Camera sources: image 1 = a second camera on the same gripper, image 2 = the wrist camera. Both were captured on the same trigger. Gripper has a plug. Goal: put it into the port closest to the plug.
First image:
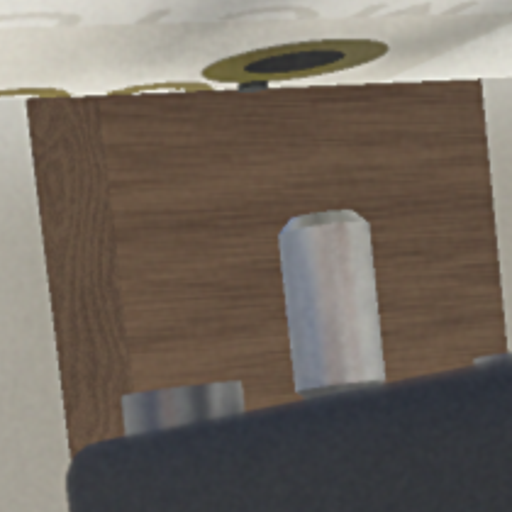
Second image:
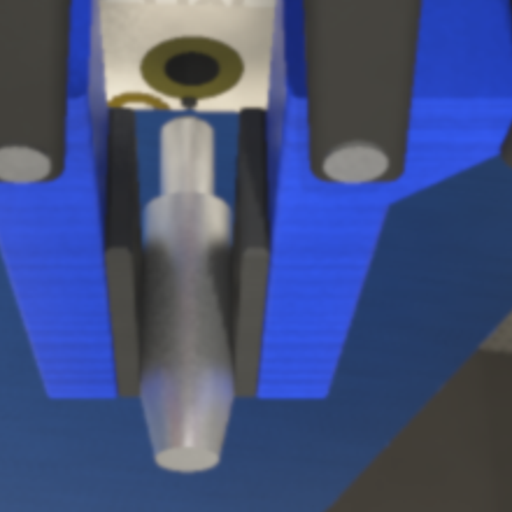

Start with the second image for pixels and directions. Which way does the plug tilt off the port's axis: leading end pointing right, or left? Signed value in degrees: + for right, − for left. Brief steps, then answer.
Leading end at [187, 127]
30 mm back along its center line: [187, 383]
If it were straight, that would be at [187, 383]
The difference has a component of 0.0 px right
At about 10.34 px/mm, that's 0.0 / 10.34 = 0.0 mm
Its back end leans asin(0.0 / 30) = 0° that way
Answer: 0
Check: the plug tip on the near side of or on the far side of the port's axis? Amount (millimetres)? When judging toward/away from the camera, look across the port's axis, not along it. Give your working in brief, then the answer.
The second image: leading end at [187, 127], port at [191, 68]
The first image: leading end at [321, 215], port at [294, 61]
Let g be the gap along the axis, d the offset away from the second image's camera, and s the offset to the right in the second image
s ≈ -0.5 mm
In the second image it looks 6.1 mm out along the axis: 0.8 g + 0.61 d = 6.1
In the first image it looks 9.0 mm out along the axis: 0.98 g + 0.16 d + 0.08 s = 9.0
Solving: g = 9.7 mm, d = -2.7 mm
Answer: Near side, 2.7 mm
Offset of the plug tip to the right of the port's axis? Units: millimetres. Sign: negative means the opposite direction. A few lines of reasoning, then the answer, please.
Leading end at [187, 127], port at [191, 68]
Gap along the axis ≈ 9.6 mm
Pushed straight in, it lands at [187, 54]
Its miss has a component of 4.8 px left
Scale that way ≈ 9.12 px/mm
Offset = 4.8 / 9.12 = 0.5 mm
Answer: -0.5
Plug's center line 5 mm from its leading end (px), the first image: [331, 299]
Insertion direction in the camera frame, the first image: [-0.12, -0.98, -0.13]
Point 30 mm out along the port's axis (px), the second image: [192, 308]
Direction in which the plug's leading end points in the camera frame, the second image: [0.00, -0.89, 0.46]
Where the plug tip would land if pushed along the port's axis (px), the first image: [304, 51]
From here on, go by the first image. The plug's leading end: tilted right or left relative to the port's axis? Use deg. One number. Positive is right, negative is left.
0
